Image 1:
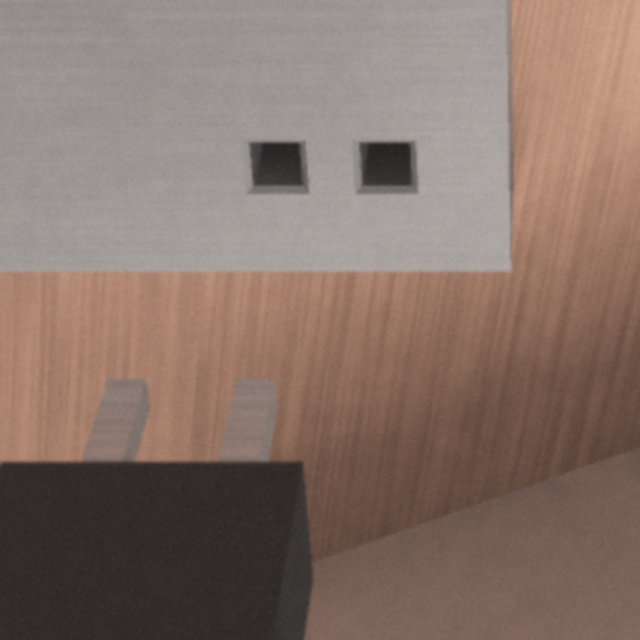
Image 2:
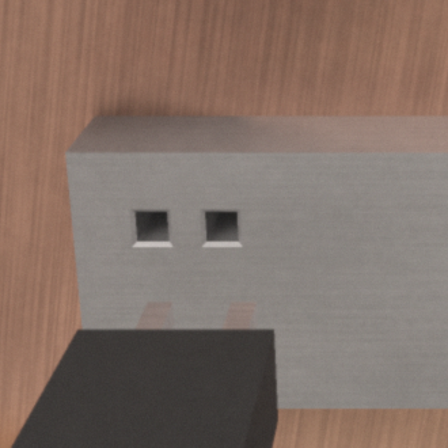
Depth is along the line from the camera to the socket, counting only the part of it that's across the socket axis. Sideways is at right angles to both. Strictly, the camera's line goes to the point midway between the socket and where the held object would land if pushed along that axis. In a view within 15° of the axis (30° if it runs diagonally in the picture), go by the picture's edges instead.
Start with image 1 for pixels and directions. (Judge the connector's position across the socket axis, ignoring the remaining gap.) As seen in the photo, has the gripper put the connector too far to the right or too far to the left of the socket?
It has put it too far to the left.
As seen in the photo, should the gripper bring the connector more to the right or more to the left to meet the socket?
It should bring it more to the right.
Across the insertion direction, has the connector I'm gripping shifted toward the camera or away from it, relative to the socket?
It has shifted away from the camera.
